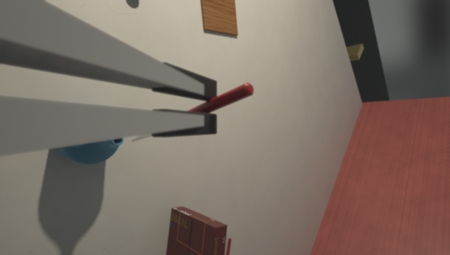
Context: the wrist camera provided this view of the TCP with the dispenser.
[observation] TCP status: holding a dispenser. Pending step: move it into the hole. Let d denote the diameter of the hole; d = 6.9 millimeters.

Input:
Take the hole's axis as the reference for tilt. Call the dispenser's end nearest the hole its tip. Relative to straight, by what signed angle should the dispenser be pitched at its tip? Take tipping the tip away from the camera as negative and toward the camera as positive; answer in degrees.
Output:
+2.1°
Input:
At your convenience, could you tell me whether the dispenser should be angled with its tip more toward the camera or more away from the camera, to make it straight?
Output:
Toward
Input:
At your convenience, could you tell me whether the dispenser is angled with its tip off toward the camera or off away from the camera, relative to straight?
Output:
Away
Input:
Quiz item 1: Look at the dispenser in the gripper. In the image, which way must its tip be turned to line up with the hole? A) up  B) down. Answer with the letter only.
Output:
A
